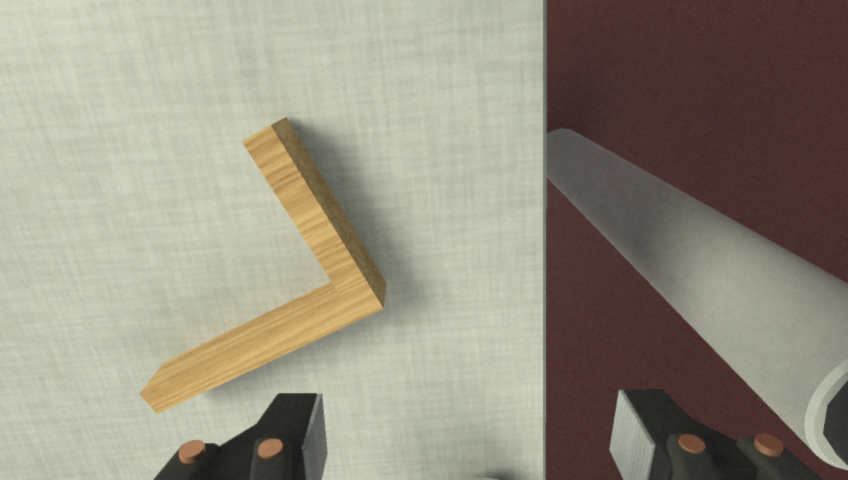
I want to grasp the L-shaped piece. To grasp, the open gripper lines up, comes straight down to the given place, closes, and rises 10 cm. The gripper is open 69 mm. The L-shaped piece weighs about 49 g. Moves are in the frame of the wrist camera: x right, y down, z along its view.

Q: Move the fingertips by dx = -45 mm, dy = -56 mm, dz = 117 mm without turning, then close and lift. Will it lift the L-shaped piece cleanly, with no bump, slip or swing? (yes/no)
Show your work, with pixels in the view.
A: Open fingertips: [278, 213] and [425, 212]
Their height above the table: 10 mm
Way in: clear.
The fingers overlap it by 16 mm from their tips.
Width at the pads: 21 mm
Once gripped, the pads press on it head-on.
Weight: about 49 g
Center of mass: [282, 291], 44 mm horizontally from the middle of where it's gripped
The pads can hold that.
Answer: yes
